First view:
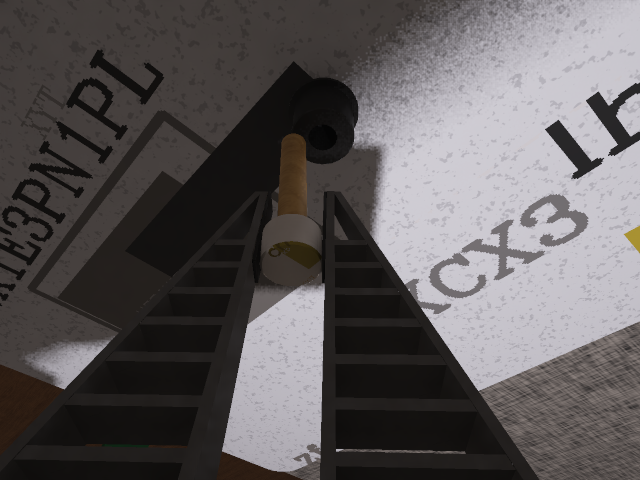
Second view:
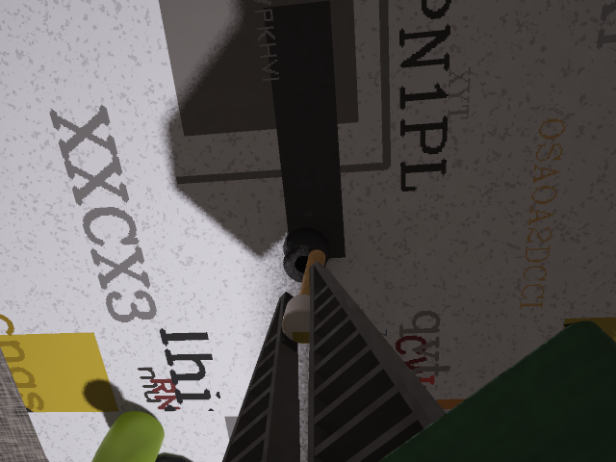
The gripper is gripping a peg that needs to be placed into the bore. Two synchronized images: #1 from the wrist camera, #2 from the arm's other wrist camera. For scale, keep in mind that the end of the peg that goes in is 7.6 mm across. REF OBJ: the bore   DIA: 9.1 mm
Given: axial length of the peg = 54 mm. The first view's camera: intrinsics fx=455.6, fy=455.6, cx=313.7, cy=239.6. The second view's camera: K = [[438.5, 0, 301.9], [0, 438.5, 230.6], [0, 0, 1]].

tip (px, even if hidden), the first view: (293, 142)
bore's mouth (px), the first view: (322, 137)
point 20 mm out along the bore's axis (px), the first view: (321, 172)
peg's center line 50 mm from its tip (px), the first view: (291, 254)
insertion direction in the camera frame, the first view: [0.03, -0.66, 0.75]
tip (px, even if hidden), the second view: (317, 256)
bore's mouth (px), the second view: (304, 264)
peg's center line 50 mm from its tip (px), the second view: (303, 321)
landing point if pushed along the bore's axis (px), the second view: (317, 252)
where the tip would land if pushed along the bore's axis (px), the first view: (294, 136)
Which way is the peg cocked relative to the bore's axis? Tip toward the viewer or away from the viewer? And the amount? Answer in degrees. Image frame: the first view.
0°
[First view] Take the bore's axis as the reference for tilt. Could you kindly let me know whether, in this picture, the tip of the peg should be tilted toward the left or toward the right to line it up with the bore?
The tip should be tilted toward the right.
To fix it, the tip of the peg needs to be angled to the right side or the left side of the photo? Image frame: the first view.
It needs to be angled to the right side.
